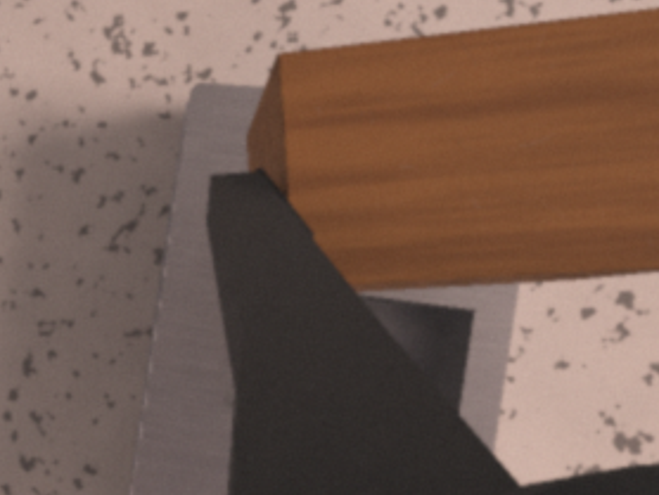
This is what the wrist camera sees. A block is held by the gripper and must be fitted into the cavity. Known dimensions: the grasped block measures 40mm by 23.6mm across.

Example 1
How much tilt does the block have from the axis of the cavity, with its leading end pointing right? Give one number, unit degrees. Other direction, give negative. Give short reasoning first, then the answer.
Leading end at x=402, y=205
30 mm back along its center line: x=466, y=173
If it were straight, that would be at x=466, y=173
The difference has a component of 0.0 px left
At about 10.29 px/mm, that's 0.0 / 10.29 = 0.0 mm
Its tail end leans asin(0.0 / 30) = 0° that way
Answer: 0
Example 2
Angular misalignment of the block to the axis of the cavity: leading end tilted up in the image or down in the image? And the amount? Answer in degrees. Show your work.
Leading end at x=402, y=205
30 mm back along its center line: x=466, y=173
If it were straight, that would be at x=466, y=173
The difference has a component of 0.0 px down in the image
At about 9.14 px/mm, that's 0.0 / 9.14 = 0.0 mm
Its tail end leans asin(0.0 / 30) = 0° that way
Answer: 0°
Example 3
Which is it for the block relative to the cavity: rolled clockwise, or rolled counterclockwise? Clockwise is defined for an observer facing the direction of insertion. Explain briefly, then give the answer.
Across its leading end, its midline runs from x=396, y=122 to x=408, y=289
Matched to the cavity, that would run from x=415, y=121 to x=390, y=288
So it's rolled about 11° counterclockwise
Answer: Counterclockwise
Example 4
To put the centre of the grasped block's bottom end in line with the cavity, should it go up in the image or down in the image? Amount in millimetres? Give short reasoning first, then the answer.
Leading end at x=402, y=205, cavity at x=344, y=363
Gap along the axis ≈ 78.9 mm
Pushed straight in, it lands at x=320, y=246
Its miss has a component of 116.6 px up in the image
Scale that way ≈ 4.54 px/mm
Offset = 116.6 / 4.54 = 25.7 mm
Answer: Down, 25.7 mm
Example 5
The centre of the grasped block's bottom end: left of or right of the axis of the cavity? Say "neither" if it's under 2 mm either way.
Left
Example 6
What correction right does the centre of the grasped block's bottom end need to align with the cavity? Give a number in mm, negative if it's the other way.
4.7
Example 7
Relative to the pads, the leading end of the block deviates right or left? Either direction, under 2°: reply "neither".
Right
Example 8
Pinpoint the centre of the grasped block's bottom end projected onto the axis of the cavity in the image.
x=442, y=390
